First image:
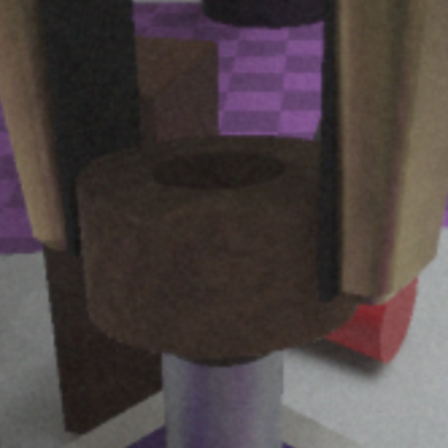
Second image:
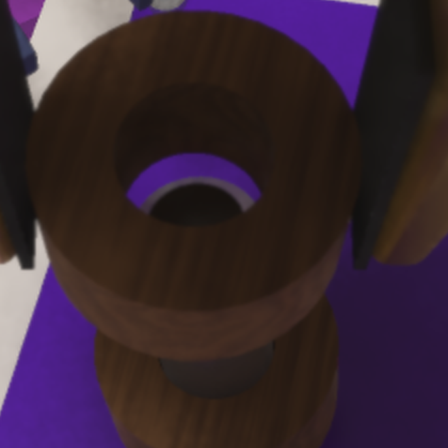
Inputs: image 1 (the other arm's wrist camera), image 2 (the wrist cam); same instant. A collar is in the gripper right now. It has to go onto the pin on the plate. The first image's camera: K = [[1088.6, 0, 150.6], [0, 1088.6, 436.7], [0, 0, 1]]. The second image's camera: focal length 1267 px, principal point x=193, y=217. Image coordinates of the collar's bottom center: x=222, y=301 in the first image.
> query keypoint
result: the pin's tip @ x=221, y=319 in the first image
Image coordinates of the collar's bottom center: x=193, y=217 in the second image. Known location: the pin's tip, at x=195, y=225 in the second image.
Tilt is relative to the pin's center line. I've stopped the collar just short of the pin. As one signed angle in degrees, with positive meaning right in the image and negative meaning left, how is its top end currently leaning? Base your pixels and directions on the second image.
3.7°
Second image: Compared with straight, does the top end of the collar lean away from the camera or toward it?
toward
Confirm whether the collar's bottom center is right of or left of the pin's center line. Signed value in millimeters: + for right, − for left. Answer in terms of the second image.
0.0
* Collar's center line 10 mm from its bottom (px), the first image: x=220, y=220
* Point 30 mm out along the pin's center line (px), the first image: x=218, y=68
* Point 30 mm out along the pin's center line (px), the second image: x=168, y=61
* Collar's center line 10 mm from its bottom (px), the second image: x=193, y=178
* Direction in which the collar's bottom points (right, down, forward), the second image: [0.00, 0.39, 0.92]
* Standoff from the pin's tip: 2.2 mm
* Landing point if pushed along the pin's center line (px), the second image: x=195, y=227
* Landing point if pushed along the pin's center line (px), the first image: x=222, y=318
